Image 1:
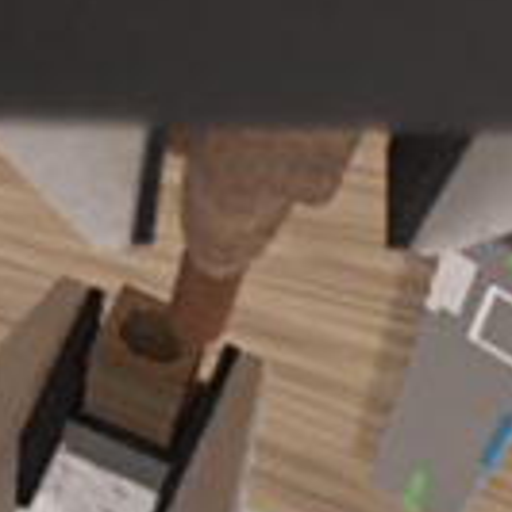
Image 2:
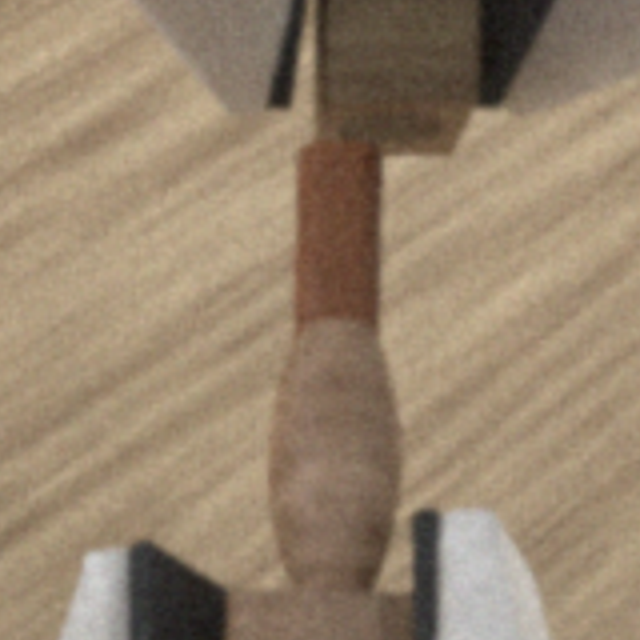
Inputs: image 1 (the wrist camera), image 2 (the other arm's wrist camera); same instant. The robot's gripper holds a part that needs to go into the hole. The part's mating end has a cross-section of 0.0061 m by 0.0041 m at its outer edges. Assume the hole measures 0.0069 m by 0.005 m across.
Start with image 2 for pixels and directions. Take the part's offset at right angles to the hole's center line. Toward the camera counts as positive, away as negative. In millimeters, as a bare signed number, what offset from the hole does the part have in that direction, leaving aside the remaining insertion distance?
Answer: -2

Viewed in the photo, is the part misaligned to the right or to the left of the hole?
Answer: Left

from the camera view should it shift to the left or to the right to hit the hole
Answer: to the right

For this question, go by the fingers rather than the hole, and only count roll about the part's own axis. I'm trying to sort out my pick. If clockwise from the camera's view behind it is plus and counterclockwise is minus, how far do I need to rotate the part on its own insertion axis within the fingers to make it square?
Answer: -20°
